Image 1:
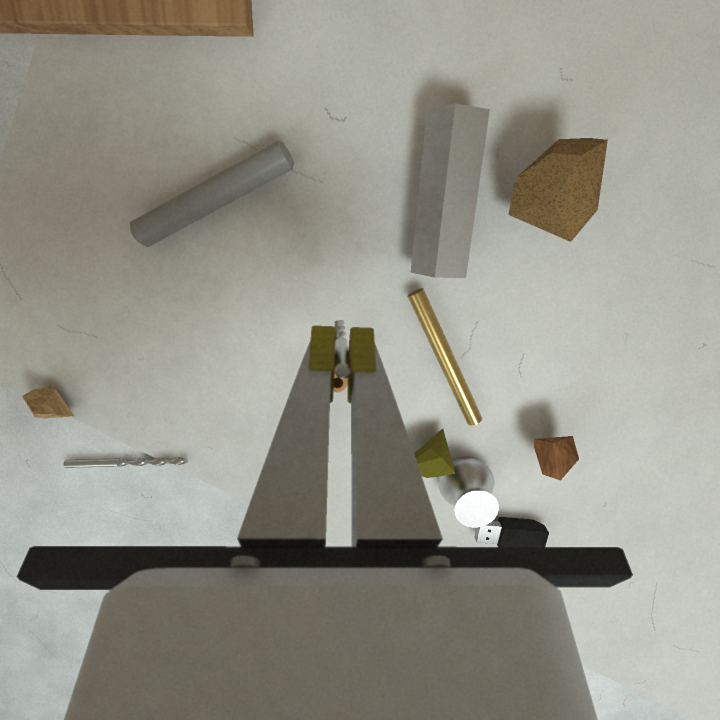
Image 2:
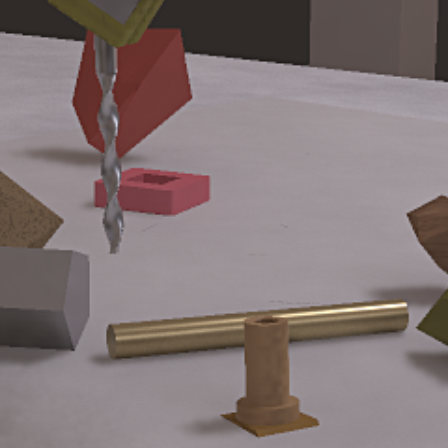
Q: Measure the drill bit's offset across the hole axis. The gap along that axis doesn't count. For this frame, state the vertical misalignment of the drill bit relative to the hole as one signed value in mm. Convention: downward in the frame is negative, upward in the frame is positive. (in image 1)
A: +30.0 mm
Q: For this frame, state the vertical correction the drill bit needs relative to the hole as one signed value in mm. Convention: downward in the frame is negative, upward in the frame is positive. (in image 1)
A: -30.0 mm
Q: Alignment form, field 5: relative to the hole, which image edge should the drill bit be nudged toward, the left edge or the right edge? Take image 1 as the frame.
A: Left edge
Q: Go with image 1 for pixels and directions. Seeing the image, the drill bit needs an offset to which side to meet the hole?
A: The left
